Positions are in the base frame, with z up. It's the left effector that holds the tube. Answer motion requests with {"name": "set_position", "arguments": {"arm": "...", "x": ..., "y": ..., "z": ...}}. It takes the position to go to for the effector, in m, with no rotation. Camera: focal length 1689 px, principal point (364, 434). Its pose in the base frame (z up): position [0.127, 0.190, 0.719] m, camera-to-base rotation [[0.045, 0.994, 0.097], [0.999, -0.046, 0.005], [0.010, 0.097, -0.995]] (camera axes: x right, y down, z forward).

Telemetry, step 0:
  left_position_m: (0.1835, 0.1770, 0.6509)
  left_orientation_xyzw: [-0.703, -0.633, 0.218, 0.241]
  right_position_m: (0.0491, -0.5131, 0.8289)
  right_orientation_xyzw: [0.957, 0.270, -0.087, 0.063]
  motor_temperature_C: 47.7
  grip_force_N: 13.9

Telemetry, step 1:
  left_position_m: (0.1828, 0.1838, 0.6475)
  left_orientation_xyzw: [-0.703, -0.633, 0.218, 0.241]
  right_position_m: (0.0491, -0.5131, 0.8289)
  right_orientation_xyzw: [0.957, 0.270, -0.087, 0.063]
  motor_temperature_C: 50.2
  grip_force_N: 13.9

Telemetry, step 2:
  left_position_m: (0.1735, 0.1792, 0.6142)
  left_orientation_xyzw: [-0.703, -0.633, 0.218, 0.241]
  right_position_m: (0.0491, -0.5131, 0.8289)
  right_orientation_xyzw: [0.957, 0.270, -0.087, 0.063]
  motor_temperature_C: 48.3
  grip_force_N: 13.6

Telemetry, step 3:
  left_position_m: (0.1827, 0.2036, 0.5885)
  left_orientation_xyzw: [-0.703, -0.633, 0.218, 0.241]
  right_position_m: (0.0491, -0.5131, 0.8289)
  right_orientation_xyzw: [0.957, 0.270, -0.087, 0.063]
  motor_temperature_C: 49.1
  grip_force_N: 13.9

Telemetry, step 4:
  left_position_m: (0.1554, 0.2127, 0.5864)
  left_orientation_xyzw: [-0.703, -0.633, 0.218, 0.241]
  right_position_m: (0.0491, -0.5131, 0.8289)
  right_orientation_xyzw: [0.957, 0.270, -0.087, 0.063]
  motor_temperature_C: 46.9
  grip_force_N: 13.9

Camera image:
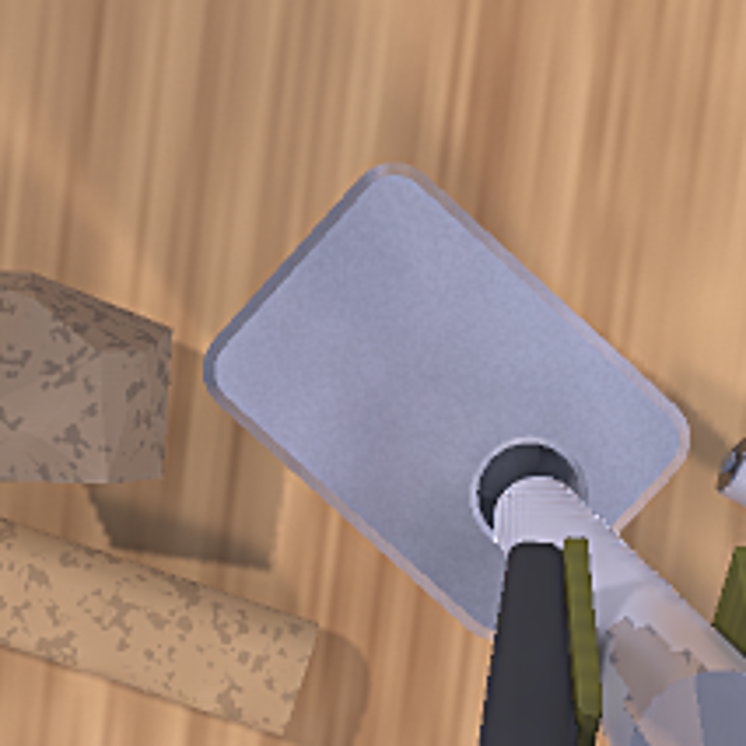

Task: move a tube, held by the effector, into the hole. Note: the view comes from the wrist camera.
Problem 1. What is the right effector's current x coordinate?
0.0491 m
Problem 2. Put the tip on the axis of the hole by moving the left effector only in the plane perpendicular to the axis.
{"name": "set_position", "arguments": {"arm": "left", "x": 0.1545, "y": 0.2135, "z": 0.5864}}
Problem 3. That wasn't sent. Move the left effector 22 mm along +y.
{"name": "set_position", "arguments": {"arm": "left", "x": 0.1554, "y": 0.2347, "z": 0.5864}}
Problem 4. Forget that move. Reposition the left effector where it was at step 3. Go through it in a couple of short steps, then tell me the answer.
Now at (0.1554, 0.2127, 0.5864)
Move by (0.0273, -0.0091, 0.0021)
x: 0.1554 + 0.0273 = 0.1827
y: 0.2127 - 0.0091 = 0.2036
z: 0.5864 + 0.0021 = 0.5885
So: {"name": "set_position", "arguments": {"arm": "left", "x": 0.1827, "y": 0.2036, "z": 0.5885}}
